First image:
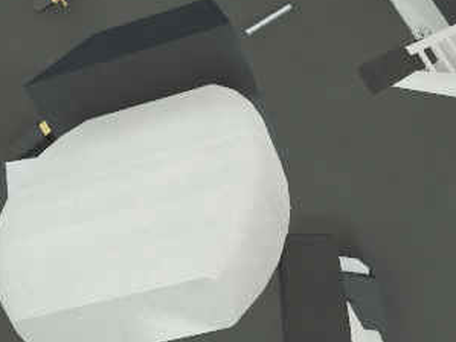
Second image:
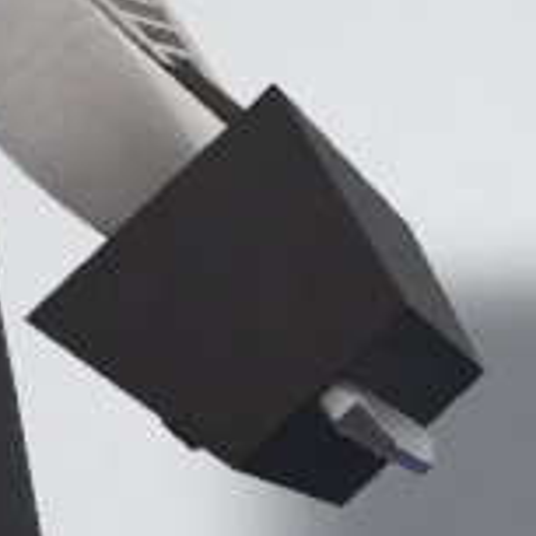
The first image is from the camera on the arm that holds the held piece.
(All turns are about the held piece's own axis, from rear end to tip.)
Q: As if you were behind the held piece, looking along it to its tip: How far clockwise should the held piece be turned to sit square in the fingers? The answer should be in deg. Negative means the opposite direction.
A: 19.4
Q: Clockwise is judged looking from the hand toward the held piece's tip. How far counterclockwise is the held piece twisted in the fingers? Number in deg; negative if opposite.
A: 19.4
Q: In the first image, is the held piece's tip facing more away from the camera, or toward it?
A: away
